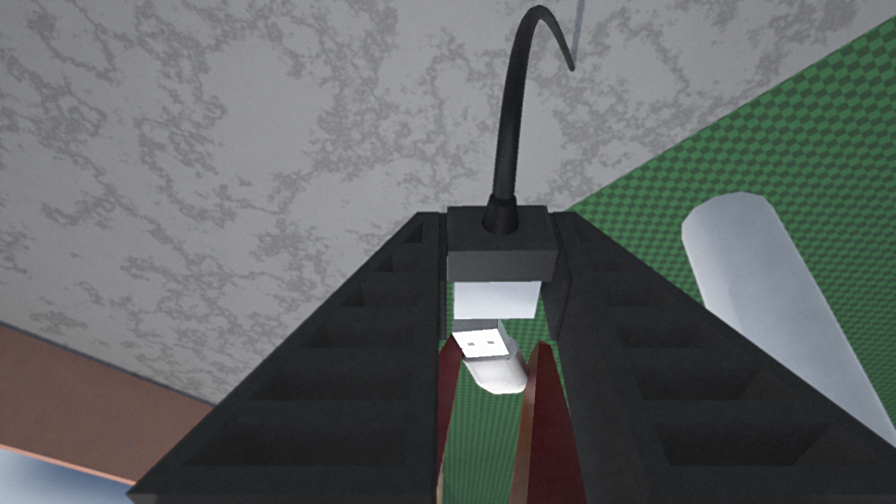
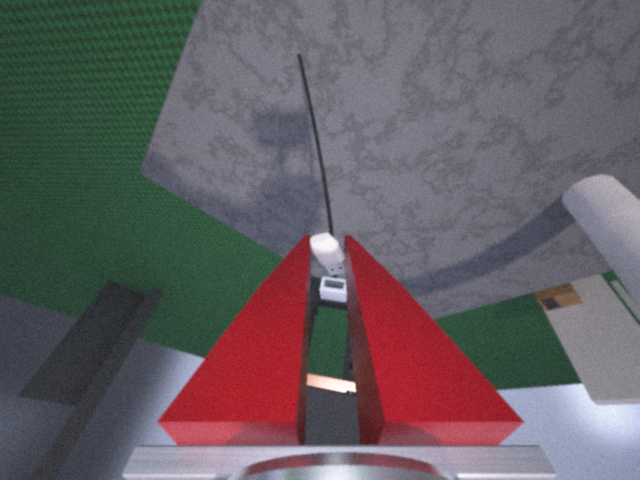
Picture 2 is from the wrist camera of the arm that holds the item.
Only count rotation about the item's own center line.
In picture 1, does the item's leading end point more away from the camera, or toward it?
Toward
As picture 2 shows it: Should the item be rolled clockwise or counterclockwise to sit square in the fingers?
Counterclockwise
